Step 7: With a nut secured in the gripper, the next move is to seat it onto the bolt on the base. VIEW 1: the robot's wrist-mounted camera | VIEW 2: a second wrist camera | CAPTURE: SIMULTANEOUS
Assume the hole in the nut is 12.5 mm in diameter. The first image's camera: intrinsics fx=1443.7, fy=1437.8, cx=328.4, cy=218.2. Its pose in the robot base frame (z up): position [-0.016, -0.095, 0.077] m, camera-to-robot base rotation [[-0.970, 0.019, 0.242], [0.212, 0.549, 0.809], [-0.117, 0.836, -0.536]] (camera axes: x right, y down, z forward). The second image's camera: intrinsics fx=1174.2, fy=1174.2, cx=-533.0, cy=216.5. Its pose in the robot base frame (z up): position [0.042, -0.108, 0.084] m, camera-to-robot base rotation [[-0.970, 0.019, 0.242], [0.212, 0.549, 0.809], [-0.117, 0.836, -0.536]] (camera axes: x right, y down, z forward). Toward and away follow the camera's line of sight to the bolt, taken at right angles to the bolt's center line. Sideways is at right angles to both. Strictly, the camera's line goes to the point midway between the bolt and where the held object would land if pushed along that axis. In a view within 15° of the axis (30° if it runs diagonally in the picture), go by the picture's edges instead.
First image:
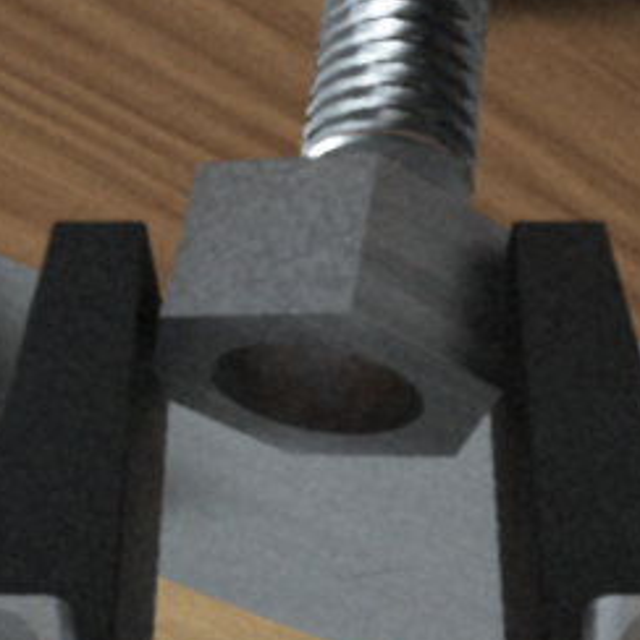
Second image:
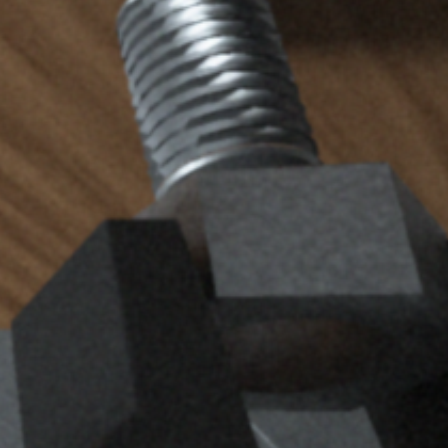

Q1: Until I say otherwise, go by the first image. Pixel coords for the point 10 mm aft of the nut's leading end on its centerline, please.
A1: (317, 388)
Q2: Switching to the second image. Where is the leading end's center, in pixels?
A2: (262, 234)
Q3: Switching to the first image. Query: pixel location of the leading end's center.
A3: (344, 240)
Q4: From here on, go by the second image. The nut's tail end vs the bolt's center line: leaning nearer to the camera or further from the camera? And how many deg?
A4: 1 degree further
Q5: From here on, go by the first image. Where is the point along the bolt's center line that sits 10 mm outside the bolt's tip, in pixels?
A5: (369, 319)
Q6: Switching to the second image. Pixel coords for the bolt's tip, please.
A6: (239, 191)
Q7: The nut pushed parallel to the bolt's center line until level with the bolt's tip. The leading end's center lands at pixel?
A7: (241, 161)
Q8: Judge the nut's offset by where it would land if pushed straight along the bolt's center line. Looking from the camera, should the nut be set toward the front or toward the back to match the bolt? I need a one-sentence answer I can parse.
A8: It should be set toward the back.
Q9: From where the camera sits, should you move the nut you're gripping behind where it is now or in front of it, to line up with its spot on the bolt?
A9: Behind
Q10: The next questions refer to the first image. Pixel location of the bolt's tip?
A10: (384, 188)
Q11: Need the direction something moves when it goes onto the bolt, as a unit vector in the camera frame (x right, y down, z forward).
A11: [0.12, -0.84, 0.54]
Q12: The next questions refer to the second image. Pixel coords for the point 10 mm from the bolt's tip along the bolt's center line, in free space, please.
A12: (269, 299)
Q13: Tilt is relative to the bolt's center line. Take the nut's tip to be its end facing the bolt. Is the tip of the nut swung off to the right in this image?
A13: Yes.
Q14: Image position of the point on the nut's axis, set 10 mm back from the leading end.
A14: (287, 355)
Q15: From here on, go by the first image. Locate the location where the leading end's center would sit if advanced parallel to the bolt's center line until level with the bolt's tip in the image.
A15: (356, 150)
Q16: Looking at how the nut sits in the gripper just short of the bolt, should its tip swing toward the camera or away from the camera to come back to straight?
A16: Its tip should swing 3° away from the camera.
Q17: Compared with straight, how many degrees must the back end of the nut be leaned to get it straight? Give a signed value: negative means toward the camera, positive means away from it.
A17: -3°
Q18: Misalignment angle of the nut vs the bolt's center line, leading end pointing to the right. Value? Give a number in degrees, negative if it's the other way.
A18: +2
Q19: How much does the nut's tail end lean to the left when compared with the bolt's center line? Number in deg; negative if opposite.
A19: +2
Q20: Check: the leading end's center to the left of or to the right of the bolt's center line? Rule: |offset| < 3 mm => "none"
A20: none
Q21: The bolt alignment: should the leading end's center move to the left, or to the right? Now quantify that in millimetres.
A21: 2 mm right
